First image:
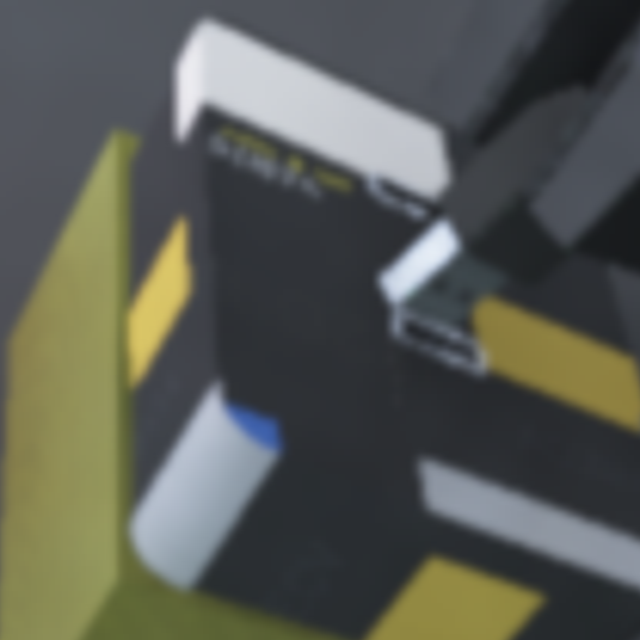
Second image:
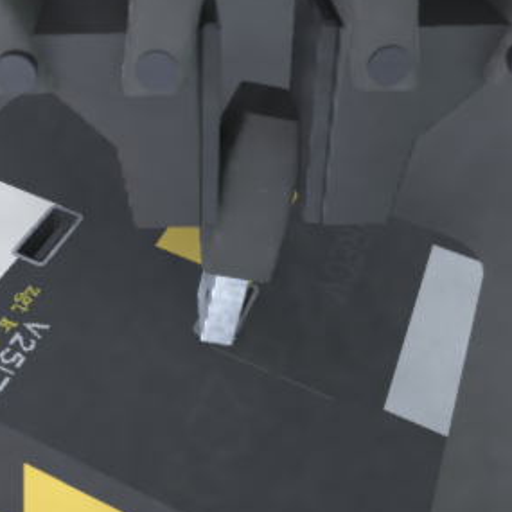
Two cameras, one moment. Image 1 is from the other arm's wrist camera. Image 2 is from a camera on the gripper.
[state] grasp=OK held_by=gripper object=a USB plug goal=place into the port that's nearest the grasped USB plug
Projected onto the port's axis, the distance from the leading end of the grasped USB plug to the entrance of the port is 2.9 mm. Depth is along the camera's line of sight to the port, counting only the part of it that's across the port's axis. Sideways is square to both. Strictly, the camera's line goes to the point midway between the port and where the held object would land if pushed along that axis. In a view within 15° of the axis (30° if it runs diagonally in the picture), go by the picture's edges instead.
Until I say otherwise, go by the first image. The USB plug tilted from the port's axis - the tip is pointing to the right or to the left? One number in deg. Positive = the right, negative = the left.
-12.7
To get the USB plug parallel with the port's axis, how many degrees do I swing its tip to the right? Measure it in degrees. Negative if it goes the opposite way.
+12.7
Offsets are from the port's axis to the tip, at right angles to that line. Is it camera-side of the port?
Yes.
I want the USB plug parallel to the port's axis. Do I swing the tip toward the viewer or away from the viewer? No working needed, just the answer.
Away
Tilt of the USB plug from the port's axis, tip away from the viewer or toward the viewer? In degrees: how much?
Toward, 8.2°
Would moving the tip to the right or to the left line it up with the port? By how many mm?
Right, 5.0 mm
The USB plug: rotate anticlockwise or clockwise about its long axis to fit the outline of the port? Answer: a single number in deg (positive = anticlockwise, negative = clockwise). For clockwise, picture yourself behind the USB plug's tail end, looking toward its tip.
-22.2
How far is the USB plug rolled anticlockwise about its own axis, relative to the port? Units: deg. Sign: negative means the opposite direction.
+22.2
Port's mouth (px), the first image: (438, 340)
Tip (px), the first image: (414, 307)
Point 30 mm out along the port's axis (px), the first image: (568, 155)
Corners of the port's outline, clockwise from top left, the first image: (396, 312), (476, 346), (480, 368), (399, 335)
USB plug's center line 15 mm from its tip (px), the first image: (500, 228)
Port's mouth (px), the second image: (227, 308)
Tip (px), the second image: (213, 319)
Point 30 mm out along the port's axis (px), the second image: (262, 153)
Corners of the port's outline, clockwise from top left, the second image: (227, 277), (255, 288), (226, 343), (197, 330)
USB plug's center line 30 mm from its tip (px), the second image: (261, 129)
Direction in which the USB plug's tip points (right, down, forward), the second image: [-0.18, 0.89, 0.41]
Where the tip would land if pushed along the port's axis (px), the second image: (211, 332)
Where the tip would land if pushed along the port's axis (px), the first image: (402, 324)
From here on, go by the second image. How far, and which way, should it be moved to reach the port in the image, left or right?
1.5 mm right
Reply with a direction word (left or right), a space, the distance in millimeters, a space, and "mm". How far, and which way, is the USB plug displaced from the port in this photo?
left 1.5 mm
